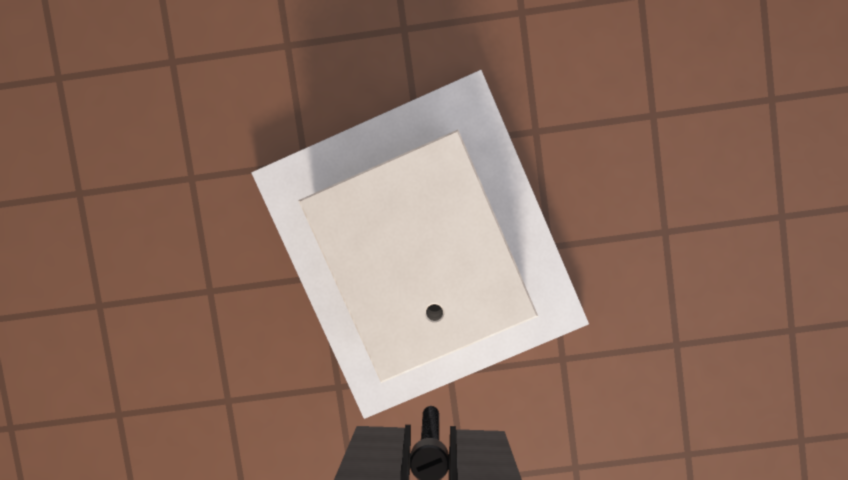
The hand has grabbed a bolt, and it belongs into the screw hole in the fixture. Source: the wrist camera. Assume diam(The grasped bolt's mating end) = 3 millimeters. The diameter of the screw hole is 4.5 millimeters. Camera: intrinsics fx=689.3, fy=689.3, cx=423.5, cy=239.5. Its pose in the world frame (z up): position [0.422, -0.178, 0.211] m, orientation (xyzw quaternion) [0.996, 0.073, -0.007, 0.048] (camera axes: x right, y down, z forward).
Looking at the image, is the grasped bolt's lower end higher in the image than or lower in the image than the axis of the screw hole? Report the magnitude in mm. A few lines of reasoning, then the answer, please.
Tip at [430, 413], screw hole at [434, 312]
Gap along the axis ≈ 62.2 mm
Pushed straight in, it lands at [433, 332]
Its miss has a component of 19.5 px down in the image
Scale that way ≈ 3.74 px/mm
Offset = 19.5 / 3.74 = 5.2 mm
Answer: 5.2 mm lower
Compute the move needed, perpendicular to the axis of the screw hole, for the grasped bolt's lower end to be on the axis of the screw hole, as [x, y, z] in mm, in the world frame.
[-0.5, 5.2, 0.0]
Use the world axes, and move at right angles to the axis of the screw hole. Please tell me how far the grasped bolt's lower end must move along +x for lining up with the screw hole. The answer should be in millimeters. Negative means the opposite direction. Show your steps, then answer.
Move right ≈ 0.3 mm, along [0.99, 0.14, 0.00]
Move down in the image ≈ -5.2 mm, along [0.14, -0.99, 0.00]
x: 0.3 × 0.99 + -5.2 × 0.14 = -0.4 mm
Answer: -0.4
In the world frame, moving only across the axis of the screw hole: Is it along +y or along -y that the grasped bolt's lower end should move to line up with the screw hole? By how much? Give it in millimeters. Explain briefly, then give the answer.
Move right ≈ 0.3 mm, along [0.99, 0.14, 0.00]
Move down in the image ≈ -5.2 mm, along [0.14, -0.99, 0.00]
y: 0.3 × 0.14 + -5.2 × -0.99 = 5.2 mm
Answer: 5.2 mm +y
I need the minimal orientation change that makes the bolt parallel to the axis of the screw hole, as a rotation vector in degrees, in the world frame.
[0, 0, 0]
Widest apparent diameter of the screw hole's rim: 17 px
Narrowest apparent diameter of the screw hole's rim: 17 px
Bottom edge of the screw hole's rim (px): [434, 321]
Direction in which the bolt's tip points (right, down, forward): [0.02, -0.09, 1.00]
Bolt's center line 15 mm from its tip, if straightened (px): [429, 447]
